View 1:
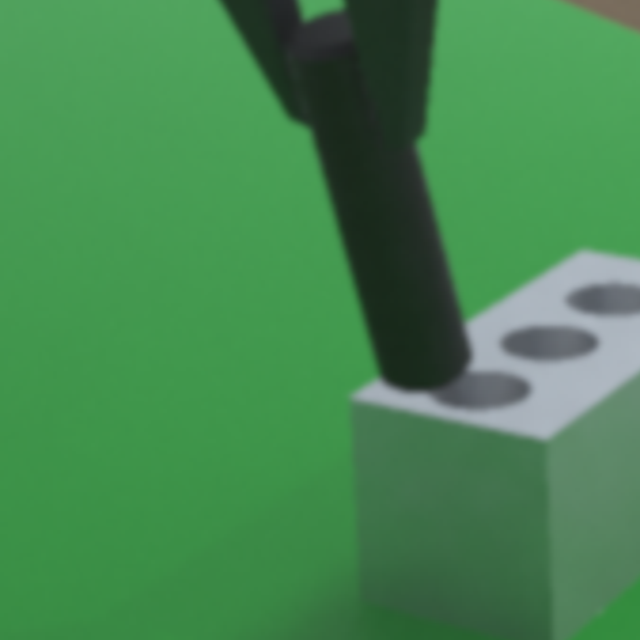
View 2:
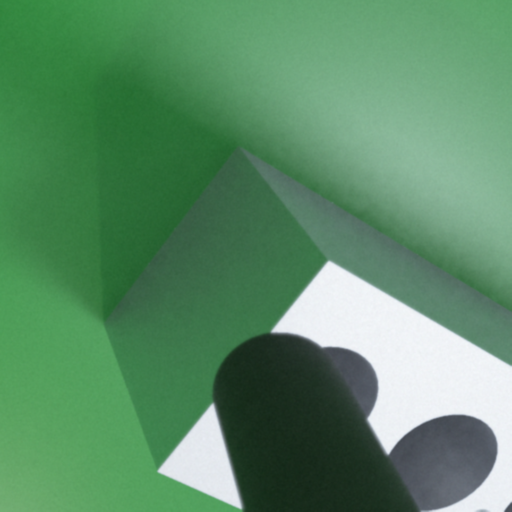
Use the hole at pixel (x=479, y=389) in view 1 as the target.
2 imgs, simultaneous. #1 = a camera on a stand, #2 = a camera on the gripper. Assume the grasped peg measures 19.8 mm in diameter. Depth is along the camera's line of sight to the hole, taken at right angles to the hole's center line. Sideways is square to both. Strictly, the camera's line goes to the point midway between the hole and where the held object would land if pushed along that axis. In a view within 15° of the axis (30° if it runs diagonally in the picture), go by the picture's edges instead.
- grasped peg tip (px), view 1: (428,371)
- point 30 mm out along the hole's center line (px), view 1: (473,251)
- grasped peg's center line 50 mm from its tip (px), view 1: (369,158)
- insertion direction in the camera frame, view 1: [0.05, 0.98, 0.17]
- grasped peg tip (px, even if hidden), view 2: (275,386)
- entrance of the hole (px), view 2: (316,400)
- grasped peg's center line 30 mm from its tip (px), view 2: (317,489)
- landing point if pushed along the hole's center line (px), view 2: (255,353)
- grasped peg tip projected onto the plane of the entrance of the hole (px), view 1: (430,414)
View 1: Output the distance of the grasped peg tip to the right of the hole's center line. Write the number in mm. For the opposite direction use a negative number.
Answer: -10.3
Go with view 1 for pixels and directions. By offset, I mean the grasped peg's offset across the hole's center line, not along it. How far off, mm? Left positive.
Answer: 10.3 mm
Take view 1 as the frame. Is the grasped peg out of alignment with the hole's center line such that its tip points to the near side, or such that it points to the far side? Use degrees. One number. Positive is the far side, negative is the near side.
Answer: +11
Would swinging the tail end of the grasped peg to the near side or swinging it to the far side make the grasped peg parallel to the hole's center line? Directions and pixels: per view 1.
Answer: far side
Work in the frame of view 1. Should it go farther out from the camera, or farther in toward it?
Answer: Farther out from the camera, 12.1 mm.
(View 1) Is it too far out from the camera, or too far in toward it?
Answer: Too far in toward the camera, 12.1 mm.
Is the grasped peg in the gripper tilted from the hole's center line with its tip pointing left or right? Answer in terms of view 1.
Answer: right
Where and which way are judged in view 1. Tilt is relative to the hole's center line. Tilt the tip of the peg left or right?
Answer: Left
